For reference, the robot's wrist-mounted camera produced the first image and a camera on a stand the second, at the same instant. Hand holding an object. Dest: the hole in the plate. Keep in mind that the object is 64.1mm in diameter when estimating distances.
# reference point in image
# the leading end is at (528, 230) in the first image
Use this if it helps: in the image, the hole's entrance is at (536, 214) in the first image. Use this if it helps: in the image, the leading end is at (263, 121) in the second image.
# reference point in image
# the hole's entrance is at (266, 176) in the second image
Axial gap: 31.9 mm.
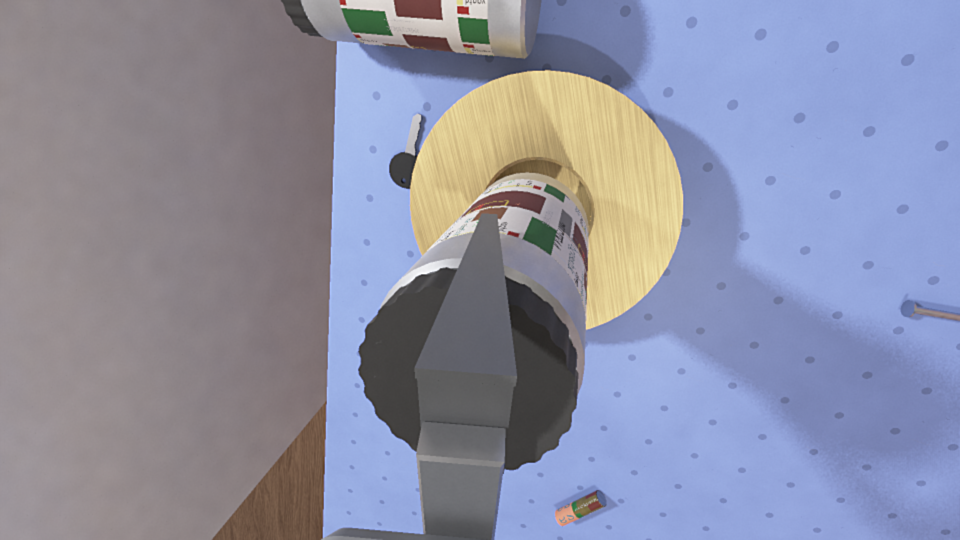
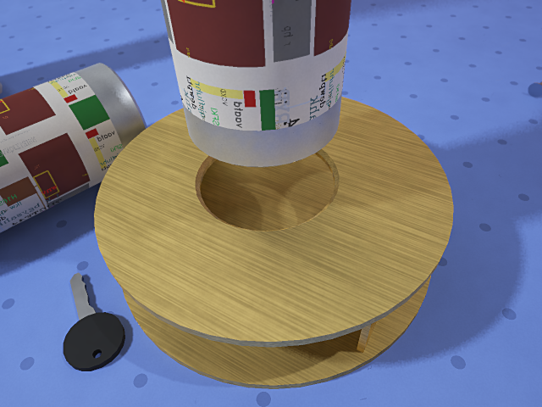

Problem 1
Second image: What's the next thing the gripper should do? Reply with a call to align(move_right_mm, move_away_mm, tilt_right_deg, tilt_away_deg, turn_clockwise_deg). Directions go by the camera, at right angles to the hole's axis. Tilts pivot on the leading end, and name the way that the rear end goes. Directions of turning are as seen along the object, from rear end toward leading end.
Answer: align(0.3, 0.2, 0, 0, 0)
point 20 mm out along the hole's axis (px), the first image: (531, 224)
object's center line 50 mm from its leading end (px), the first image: (513, 266)
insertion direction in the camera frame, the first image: [0.23, -0.38, 0.90]
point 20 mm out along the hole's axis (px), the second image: (265, 143)
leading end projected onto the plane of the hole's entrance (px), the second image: (266, 176)
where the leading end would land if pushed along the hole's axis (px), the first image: (535, 214)
